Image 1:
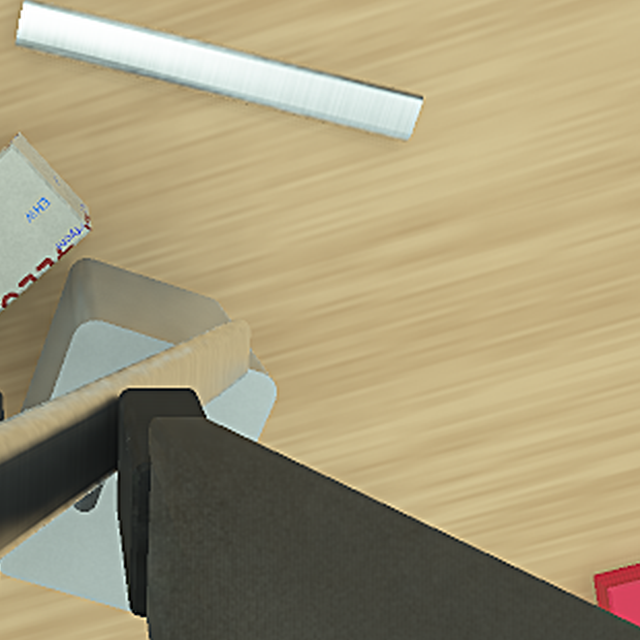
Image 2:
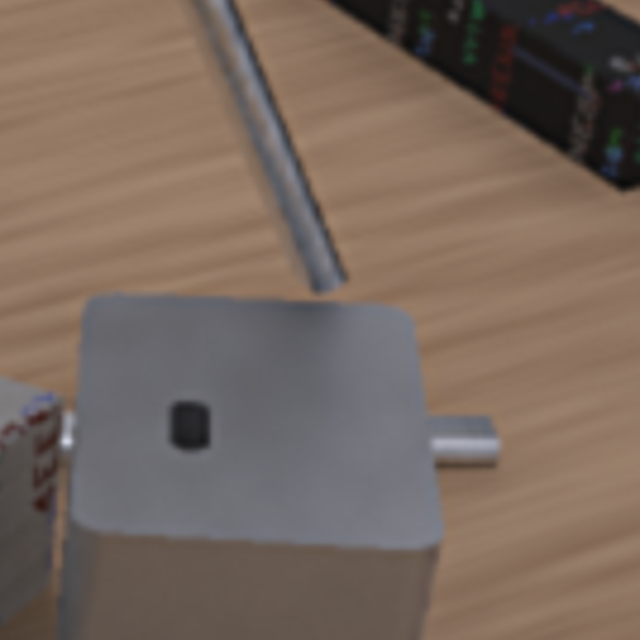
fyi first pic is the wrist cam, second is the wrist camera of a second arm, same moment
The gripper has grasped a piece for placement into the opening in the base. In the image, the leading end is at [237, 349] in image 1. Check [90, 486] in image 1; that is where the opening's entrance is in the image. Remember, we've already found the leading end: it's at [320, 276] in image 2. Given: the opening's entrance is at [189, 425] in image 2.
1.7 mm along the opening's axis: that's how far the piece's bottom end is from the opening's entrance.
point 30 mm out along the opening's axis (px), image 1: [97, 584]
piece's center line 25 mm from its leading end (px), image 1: [197, 372]
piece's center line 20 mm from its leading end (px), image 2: [260, 131]
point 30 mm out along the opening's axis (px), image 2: [219, 171]
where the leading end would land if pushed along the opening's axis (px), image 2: [318, 289]
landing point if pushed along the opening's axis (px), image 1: [235, 346]
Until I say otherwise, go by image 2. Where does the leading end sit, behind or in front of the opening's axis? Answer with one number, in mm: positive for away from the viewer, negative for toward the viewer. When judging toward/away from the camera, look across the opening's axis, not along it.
36
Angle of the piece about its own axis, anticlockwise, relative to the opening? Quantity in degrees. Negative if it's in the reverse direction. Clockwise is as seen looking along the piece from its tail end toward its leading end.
19
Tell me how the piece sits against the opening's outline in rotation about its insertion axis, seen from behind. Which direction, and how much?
Counterclockwise, 19 degrees
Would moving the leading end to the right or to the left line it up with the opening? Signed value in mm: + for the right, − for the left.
-13
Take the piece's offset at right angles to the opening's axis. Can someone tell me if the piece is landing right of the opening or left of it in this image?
It's landing right of it.
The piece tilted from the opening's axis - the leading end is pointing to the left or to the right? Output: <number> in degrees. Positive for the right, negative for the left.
28
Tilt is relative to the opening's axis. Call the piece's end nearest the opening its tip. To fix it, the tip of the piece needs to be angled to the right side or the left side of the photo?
It needs to be angled to the left side.
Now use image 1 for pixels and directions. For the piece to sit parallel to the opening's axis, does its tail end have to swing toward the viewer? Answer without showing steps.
no
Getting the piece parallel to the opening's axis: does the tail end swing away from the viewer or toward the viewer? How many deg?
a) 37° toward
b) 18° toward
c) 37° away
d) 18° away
d
